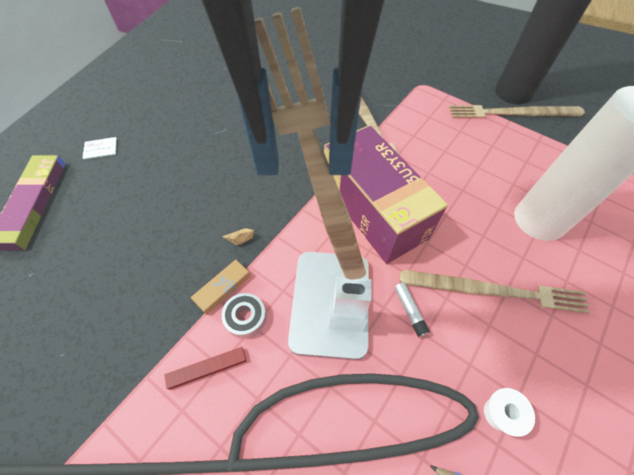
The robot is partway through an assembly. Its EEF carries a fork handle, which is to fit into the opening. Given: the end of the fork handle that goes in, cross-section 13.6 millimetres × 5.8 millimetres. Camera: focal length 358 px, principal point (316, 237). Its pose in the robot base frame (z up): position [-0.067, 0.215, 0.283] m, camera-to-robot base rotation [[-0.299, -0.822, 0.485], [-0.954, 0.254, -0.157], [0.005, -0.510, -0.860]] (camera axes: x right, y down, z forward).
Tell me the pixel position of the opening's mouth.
(353, 288)

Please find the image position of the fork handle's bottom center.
(356, 276)

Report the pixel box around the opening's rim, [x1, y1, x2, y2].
[341, 282, 365, 294]

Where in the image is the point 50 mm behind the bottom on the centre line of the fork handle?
(340, 231)

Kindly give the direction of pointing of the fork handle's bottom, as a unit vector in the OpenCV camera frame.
[0.24, 0.54, 0.80]

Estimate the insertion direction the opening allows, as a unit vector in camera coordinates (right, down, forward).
[-0.01, 0.51, 0.86]

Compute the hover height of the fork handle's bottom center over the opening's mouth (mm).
13 mm

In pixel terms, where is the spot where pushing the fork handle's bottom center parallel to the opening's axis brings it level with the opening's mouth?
(354, 284)

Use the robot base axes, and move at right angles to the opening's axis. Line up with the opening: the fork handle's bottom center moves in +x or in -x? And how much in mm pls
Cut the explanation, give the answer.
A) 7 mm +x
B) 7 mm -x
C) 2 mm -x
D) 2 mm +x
C

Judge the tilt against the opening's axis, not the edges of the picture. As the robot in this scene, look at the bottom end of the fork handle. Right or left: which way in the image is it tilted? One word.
right

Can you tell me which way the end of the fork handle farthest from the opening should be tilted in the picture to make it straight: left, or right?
Right

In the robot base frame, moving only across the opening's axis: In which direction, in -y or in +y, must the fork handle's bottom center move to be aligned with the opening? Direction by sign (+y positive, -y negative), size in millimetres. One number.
+1

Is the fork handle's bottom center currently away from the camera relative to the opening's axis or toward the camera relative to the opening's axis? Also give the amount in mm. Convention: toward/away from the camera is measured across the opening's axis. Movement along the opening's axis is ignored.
Away, 3 mm

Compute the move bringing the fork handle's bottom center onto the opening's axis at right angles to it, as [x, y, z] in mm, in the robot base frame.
[-2.3, 1.2, 0.0]

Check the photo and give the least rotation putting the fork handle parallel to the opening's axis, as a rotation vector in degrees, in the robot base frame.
[13, -7, 0]

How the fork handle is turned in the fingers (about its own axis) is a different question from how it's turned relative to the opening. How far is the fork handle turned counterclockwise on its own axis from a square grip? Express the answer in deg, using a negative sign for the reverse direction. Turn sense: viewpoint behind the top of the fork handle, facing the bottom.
+1
